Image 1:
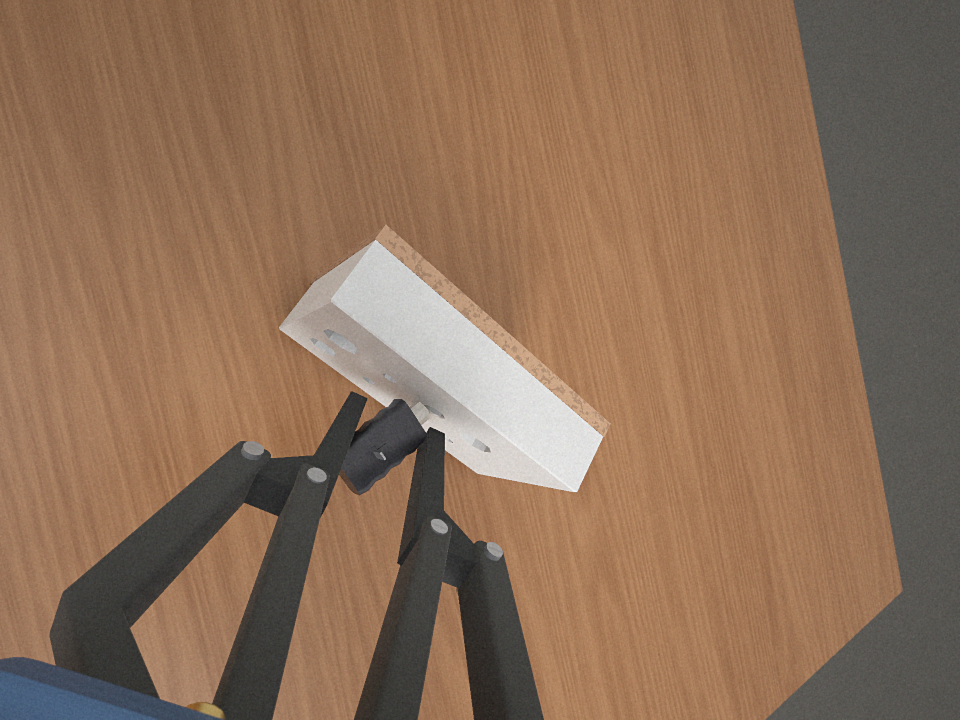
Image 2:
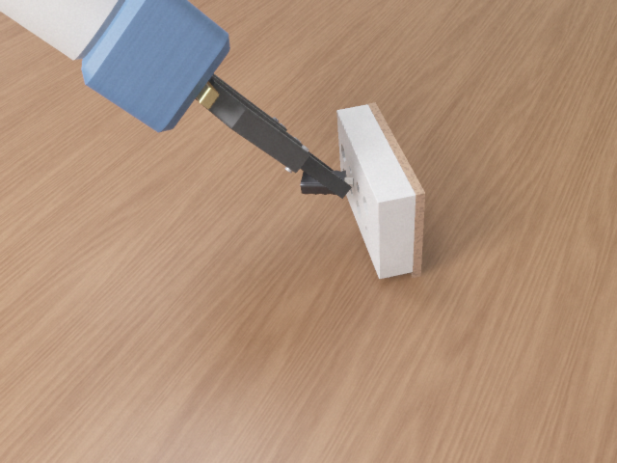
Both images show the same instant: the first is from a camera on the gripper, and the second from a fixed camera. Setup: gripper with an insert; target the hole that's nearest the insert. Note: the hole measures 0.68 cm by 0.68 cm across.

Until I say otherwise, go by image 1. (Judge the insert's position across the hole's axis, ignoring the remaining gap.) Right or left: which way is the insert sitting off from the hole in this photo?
left
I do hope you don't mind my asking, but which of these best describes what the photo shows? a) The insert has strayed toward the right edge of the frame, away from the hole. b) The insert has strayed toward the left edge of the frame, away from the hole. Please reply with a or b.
b
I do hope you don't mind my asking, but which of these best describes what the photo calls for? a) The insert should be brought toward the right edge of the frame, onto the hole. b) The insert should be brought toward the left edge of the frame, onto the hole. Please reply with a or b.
a
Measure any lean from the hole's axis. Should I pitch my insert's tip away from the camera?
No.
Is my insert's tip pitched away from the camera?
Yes.
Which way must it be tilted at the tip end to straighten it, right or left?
left
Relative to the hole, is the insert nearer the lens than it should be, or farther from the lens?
Nearer
